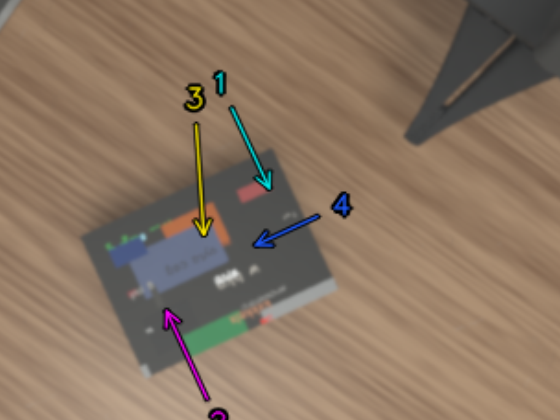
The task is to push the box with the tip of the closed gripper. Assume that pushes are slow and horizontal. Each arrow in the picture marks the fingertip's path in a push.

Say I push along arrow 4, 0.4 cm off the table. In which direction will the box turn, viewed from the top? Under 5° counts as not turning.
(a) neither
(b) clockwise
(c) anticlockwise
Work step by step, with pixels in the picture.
The push goes from (317, 216) to (256, 244).
In the picture, it goes mostly left.
The center of mass is at (206, 264).
The push's line passes through the center of mass.
Pushing left, through the center of mass, slides it with almost no turn.
Answer: a
